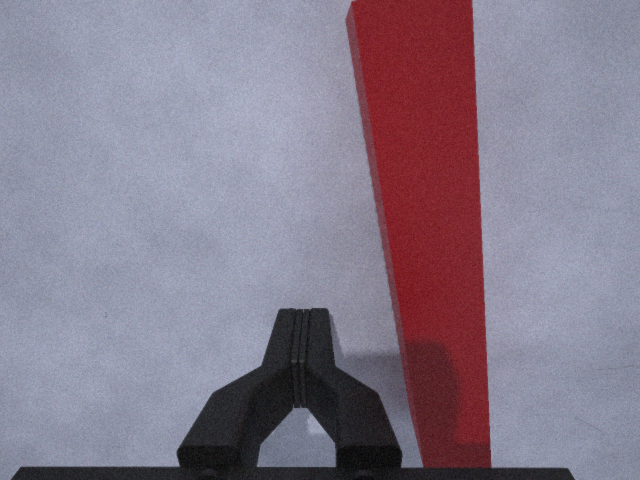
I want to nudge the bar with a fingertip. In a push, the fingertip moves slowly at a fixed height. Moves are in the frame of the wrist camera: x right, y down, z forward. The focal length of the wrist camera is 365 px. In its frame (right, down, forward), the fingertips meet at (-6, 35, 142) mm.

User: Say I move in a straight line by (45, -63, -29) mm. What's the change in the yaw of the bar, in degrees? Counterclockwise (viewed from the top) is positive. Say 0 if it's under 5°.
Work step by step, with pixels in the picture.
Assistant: The push goes from (304, 330) to (447, 150).
In the picture, it goes mostly up.
The center of mass is at (429, 277). Projected to the push's height, it's at (424, 268).
The push's line passes left of the center of mass.
Pushing up, left of the center of mass, turns it clockwise.
Answer: -20

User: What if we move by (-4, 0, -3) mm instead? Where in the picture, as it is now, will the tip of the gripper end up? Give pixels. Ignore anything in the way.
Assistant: (294, 331)

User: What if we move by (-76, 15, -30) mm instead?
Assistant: (54, 403)
